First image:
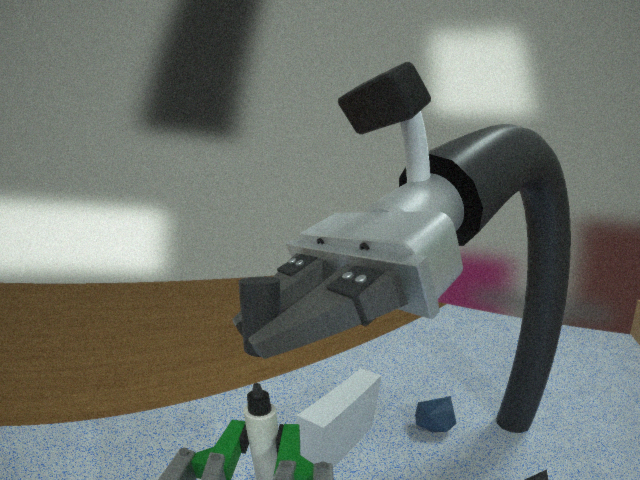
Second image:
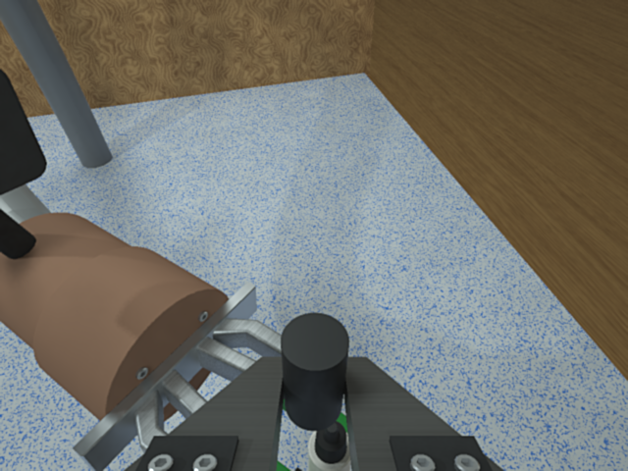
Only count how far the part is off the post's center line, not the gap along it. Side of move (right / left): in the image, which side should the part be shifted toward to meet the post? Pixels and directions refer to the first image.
Left
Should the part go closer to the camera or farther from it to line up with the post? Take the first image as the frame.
Farther
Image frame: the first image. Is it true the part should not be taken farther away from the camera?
No
